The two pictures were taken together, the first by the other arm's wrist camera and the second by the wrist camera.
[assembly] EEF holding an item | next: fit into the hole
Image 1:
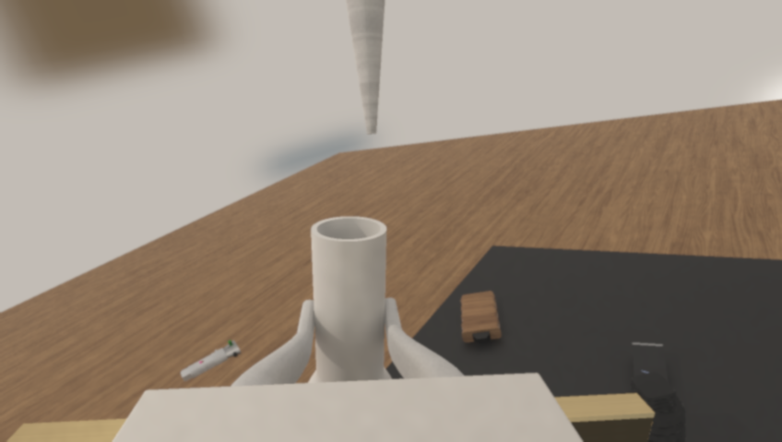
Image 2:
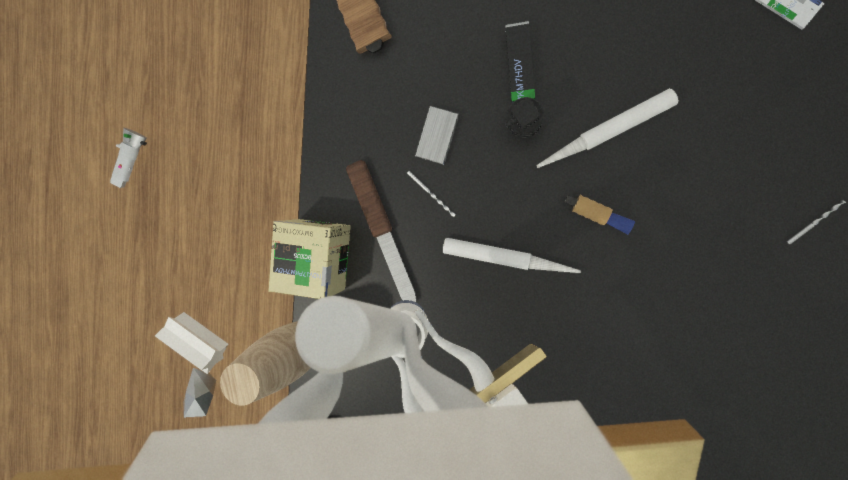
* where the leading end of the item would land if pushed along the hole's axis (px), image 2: (412, 326)
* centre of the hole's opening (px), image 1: (349, 228)
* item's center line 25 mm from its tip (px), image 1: (366, 29)
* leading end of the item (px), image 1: (371, 134)
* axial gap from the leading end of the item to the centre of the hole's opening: 24.6 mm
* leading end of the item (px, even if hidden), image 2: (412, 331)
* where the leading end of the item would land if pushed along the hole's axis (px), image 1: (370, 225)
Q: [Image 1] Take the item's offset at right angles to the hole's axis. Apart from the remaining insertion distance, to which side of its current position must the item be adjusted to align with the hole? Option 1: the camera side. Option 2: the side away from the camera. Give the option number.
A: 1
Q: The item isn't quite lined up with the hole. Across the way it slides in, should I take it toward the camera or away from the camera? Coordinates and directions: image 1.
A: toward
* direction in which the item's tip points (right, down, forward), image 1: [0.04, 0.98, 0.17]
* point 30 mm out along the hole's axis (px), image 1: (348, 112)
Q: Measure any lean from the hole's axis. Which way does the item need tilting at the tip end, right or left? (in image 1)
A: Left
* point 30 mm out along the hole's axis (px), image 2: (403, 344)
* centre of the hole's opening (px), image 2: (404, 336)
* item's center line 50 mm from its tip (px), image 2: (393, 332)
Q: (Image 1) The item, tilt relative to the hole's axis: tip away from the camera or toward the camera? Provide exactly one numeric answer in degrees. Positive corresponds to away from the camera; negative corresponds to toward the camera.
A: -9
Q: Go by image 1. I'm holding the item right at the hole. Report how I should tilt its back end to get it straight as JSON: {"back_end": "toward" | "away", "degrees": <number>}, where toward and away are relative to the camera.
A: {"back_end": "toward", "degrees": 9}
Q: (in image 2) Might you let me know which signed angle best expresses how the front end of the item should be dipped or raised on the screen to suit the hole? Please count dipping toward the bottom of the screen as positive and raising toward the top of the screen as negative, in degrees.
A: -6°
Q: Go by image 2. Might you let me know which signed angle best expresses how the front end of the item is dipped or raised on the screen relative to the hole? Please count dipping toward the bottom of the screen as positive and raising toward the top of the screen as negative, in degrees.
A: +6°
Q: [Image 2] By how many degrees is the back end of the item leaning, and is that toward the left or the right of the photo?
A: 7°, toward the left.
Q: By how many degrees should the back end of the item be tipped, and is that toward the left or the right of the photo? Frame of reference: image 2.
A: 7°, toward the right.
